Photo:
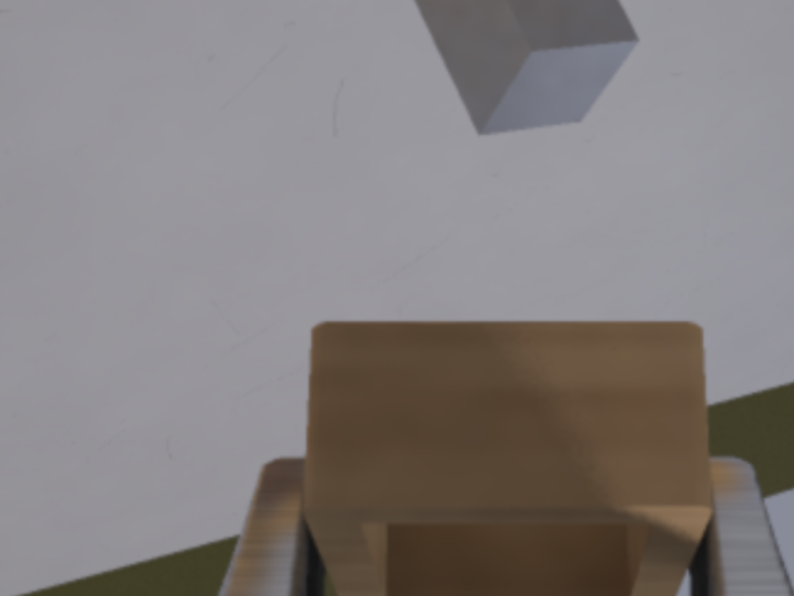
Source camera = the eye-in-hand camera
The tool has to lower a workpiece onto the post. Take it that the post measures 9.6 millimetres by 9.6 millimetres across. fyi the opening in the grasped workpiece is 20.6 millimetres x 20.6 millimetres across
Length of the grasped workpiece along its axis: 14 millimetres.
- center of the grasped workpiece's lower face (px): (507, 399)
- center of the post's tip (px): (557, 88)
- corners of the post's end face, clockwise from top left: (531, 51), (639, 40), (581, 121), (478, 135)
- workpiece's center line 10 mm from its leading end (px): (507, 517)
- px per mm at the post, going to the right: 13.7
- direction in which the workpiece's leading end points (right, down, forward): [0.00, -0.95, 0.31]
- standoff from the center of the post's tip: 16.4 mm
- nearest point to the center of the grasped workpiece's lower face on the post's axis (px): (651, 278)
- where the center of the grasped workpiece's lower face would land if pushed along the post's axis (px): (427, 226)
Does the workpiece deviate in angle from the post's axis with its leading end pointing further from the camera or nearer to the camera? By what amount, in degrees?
11° further
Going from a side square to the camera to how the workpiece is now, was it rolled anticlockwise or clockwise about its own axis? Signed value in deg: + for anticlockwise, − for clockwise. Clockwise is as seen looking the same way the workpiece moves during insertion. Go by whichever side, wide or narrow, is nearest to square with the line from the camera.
0
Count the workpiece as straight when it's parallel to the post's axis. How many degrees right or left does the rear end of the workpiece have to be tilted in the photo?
22° right.
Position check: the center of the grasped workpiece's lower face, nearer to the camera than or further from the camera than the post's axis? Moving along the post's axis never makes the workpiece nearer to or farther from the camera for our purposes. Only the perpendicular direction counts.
further
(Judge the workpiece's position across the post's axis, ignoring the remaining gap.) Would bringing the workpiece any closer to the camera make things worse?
No
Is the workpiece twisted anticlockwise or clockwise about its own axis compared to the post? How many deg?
25° anticlockwise
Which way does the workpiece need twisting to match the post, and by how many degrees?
Clockwise, 25°
